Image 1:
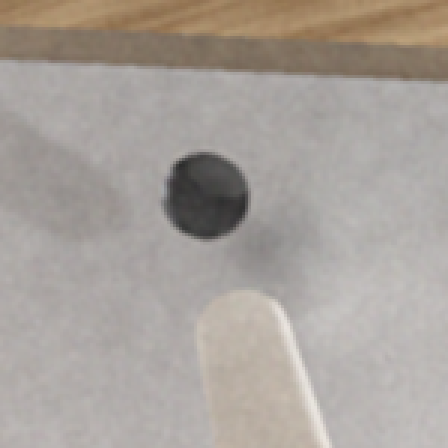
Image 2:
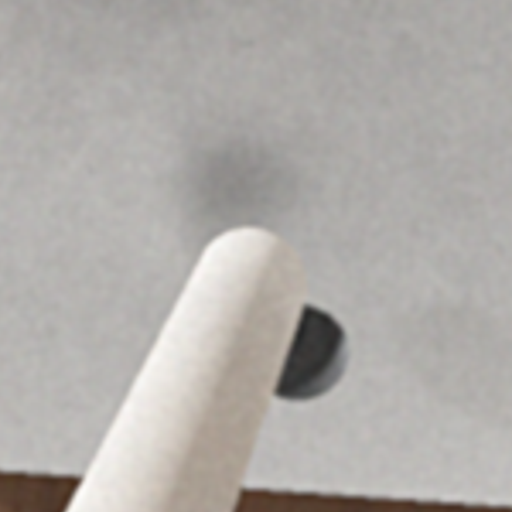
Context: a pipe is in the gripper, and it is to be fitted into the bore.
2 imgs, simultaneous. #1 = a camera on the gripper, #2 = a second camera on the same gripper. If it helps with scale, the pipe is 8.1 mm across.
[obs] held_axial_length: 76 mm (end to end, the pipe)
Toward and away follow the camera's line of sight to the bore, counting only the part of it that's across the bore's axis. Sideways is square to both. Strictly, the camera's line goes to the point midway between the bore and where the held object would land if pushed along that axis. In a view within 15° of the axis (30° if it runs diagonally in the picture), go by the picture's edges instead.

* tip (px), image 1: (242, 334)
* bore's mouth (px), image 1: (205, 196)
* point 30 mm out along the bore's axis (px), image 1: (149, 299)
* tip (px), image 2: (252, 281)
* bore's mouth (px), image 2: (297, 352)
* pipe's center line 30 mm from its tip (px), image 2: (185, 435)
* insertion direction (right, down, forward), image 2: [0.09, -0.17, 0.98]
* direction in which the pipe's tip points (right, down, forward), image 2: [0.29, -0.15, 0.94]
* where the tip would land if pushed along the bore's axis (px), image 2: (242, 237)
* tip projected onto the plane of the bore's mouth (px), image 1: (255, 296)

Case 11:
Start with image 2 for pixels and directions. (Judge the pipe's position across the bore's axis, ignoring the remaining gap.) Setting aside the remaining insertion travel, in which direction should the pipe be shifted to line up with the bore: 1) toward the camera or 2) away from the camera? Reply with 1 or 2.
2

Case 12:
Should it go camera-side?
No.

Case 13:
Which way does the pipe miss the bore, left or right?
left

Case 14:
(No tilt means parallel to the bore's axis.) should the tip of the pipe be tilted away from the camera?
no

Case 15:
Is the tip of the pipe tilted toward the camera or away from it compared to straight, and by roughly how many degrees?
Away from the camera, 4°
